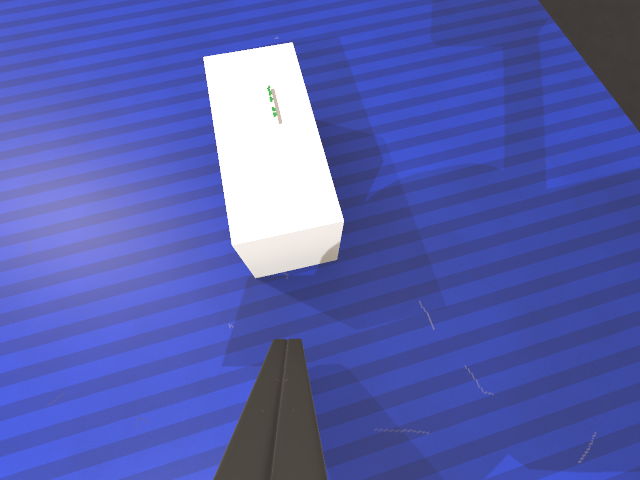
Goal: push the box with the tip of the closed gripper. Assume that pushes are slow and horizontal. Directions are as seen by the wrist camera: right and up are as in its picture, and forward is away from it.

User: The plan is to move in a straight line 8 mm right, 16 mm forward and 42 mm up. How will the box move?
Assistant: It slides, and turns counterclockwise by about 5° (seen from above).
